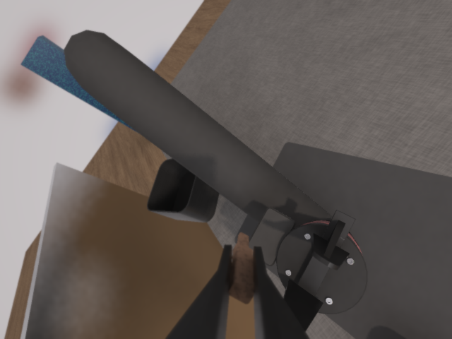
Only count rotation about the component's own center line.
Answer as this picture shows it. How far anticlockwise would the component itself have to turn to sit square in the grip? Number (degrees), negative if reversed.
27
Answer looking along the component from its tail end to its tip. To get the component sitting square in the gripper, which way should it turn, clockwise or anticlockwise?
anticlockwise
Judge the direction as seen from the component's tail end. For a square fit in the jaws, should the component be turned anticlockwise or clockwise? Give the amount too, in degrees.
27 degrees anticlockwise
